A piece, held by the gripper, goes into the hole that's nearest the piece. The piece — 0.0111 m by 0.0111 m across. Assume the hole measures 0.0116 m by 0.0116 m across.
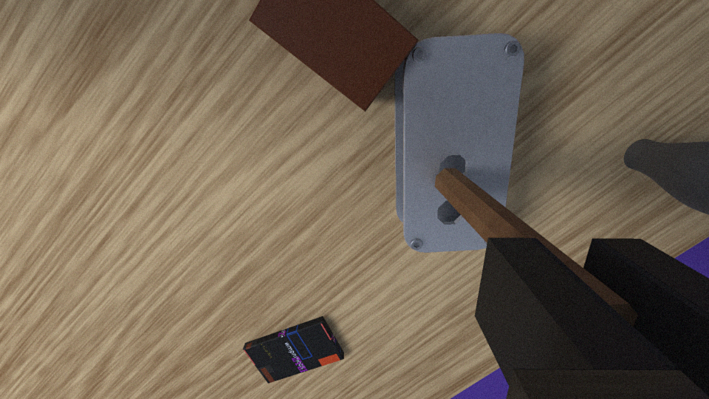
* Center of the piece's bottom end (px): (448,180)
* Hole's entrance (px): (453,168)
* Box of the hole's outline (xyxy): [439, 154, 467, 182]
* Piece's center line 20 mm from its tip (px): (468,199)
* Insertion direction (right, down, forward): [-0.01, -0.38, 0.93]
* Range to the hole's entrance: 14.2 cm
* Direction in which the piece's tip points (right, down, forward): [-0.10, -0.38, 0.92]
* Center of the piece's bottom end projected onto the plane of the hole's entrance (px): (447,180)
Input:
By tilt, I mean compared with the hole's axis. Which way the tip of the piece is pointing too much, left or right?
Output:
It points too much to the left.
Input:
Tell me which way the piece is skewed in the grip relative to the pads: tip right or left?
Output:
Left
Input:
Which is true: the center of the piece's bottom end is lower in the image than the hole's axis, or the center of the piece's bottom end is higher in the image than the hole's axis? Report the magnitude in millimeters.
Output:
5.1 mm lower
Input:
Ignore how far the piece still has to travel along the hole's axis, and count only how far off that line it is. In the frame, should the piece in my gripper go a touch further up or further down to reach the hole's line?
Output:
up
